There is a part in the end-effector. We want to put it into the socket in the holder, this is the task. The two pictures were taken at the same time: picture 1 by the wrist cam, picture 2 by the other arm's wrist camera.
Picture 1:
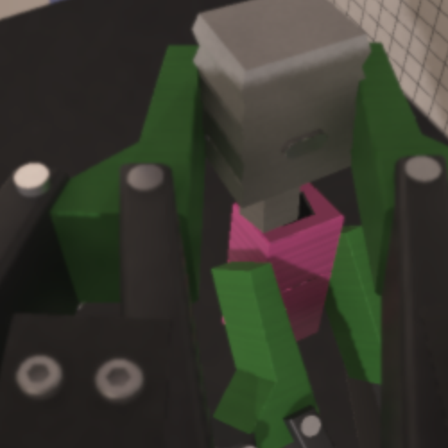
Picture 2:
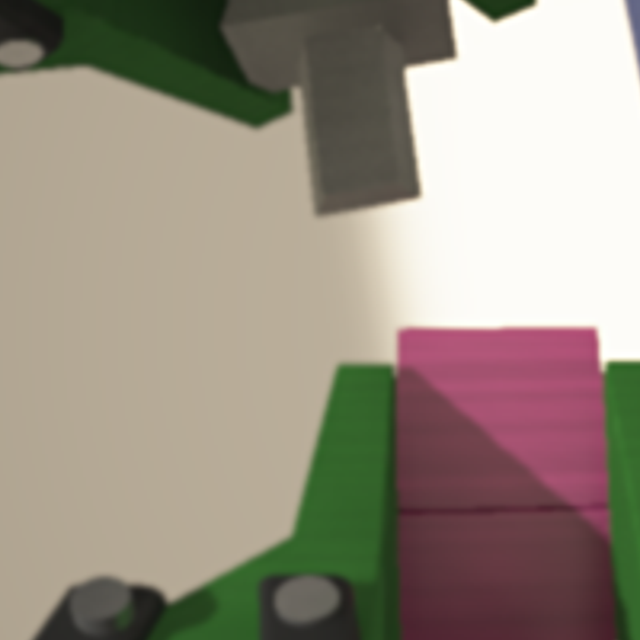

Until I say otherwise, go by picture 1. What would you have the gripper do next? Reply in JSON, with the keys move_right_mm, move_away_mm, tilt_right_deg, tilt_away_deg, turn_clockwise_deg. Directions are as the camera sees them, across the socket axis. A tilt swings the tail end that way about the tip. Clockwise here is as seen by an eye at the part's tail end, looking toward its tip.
{"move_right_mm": 3.1, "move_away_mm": 15.9, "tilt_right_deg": 4, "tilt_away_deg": 8, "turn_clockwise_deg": -3}
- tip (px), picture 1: [272, 215]
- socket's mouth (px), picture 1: [289, 209]
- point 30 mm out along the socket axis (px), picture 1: [308, 93]
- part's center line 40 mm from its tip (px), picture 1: [280, 44]
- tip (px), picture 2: [365, 199]
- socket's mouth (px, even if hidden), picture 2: [496, 344]
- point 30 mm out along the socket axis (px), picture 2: [492, 75]
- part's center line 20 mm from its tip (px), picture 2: [343, 12]
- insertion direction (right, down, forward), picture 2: [0.05, 0.96, -0.28]
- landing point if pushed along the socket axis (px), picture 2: [363, 317]
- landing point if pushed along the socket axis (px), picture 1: [266, 258]
